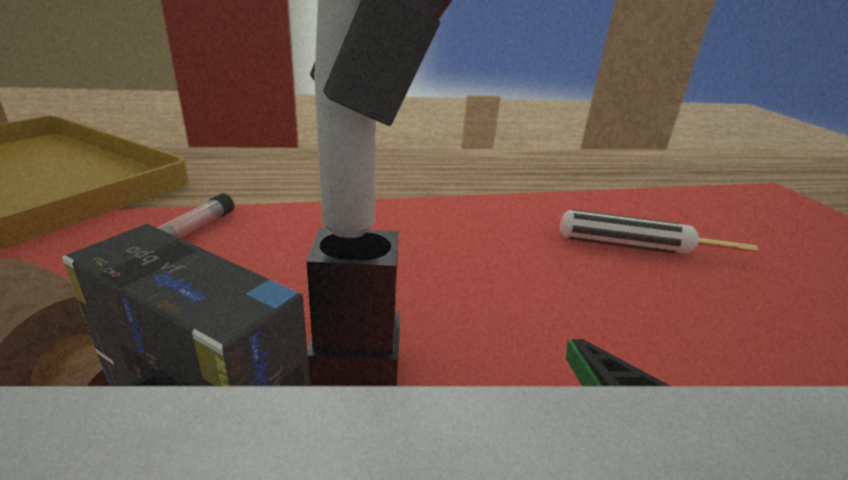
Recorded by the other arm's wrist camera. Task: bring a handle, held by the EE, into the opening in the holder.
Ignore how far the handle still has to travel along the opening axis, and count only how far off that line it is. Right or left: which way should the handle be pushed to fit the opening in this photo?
It should be pushed to the right.
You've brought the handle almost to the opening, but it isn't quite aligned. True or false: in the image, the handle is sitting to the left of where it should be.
True
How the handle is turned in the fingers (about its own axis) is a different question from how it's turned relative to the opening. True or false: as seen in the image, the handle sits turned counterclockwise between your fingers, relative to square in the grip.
False
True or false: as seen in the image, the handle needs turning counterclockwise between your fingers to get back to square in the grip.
True
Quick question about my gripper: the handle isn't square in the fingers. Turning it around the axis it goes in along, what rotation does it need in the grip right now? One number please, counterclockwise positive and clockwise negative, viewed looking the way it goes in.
20°
